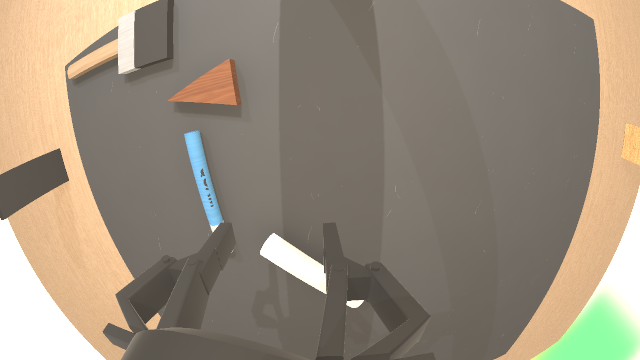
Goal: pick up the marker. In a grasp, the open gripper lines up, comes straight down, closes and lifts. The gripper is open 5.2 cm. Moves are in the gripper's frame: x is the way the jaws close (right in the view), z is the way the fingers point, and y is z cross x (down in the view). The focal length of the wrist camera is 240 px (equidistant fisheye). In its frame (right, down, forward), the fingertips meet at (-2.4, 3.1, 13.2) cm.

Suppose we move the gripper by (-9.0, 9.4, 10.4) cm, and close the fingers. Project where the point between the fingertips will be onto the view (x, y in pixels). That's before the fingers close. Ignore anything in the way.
(225, 249)

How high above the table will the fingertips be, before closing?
0.4 cm

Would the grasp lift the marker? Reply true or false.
true

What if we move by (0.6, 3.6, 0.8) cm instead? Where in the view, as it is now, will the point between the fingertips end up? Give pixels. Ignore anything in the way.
(293, 271)

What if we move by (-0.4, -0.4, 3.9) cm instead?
(279, 198)

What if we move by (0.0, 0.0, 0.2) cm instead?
(277, 232)

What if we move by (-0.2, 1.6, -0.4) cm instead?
(275, 260)

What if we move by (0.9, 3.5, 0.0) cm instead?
(297, 278)

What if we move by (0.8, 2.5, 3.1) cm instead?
(298, 238)

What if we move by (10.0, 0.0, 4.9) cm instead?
(416, 194)

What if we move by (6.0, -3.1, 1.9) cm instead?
(379, 169)
